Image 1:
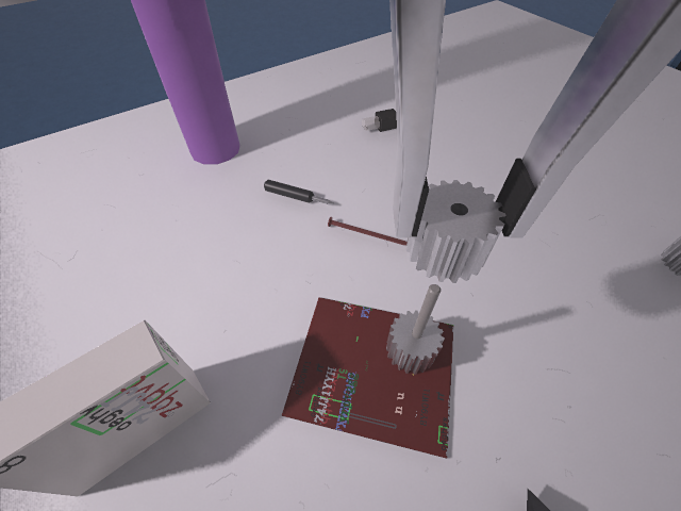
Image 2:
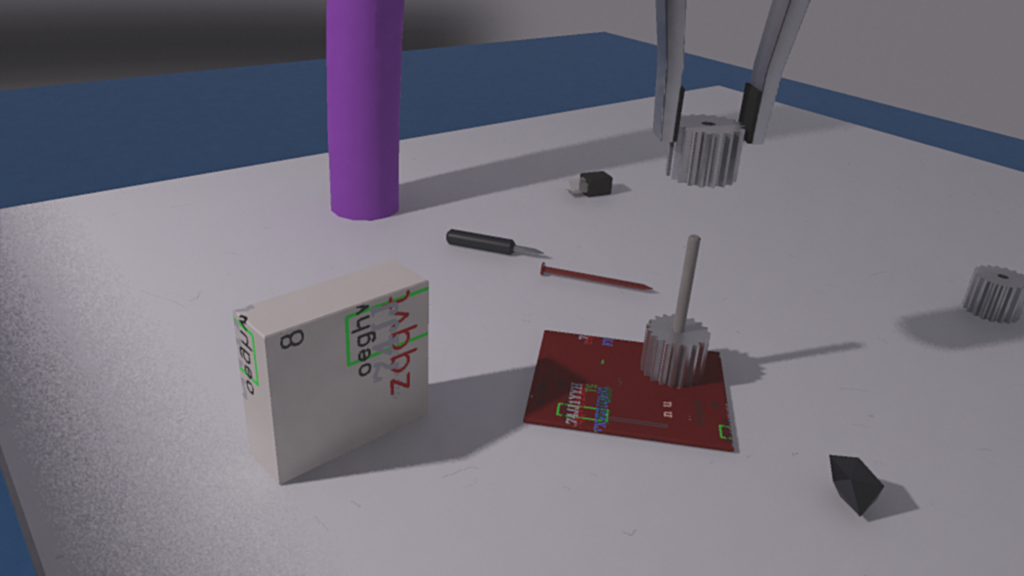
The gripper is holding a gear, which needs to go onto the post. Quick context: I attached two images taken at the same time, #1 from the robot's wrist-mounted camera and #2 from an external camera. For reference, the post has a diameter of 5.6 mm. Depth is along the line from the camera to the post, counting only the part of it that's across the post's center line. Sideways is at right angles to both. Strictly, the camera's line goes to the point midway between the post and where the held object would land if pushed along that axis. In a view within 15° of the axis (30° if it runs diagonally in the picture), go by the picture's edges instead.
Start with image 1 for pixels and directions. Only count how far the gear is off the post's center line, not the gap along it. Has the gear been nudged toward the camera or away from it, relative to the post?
Toward it
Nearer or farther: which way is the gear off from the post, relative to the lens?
Nearer
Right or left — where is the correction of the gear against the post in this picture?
Right
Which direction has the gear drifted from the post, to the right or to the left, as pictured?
It has drifted to the left.
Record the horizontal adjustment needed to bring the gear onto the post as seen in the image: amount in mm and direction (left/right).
1.7 mm right
